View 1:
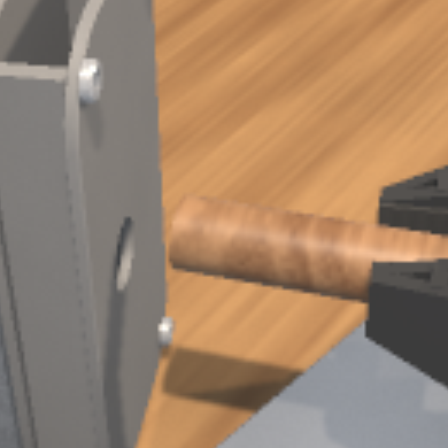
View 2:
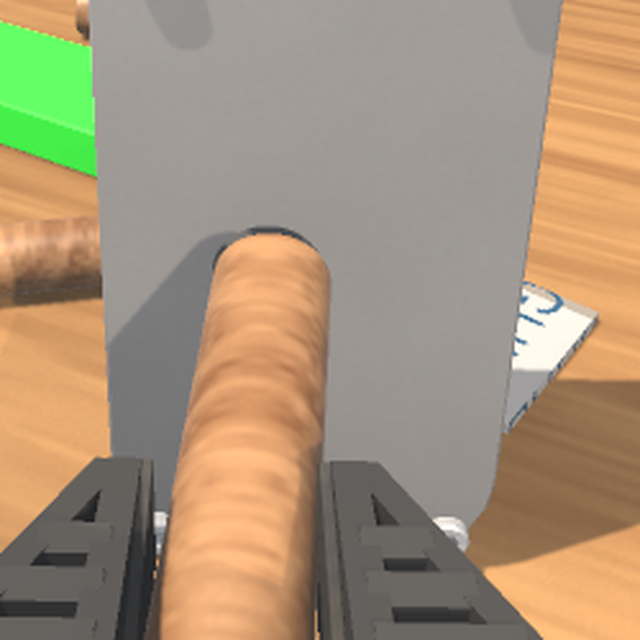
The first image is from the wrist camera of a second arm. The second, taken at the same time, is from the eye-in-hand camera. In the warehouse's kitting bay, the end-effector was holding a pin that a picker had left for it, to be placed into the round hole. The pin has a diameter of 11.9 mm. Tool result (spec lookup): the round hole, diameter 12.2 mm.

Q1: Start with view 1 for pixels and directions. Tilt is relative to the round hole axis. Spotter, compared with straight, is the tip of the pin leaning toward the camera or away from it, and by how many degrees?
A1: Away from the camera, 4°
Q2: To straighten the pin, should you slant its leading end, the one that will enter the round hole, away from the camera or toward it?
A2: toward
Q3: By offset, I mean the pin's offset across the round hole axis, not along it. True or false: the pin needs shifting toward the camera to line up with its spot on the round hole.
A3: False
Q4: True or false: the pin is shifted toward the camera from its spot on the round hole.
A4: True
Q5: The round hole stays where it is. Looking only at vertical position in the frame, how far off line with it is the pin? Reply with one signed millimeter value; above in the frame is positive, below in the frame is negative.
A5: +4.4 mm
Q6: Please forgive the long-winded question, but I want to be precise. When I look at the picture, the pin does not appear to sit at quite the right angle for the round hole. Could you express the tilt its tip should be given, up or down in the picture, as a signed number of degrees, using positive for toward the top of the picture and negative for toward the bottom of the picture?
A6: -4°
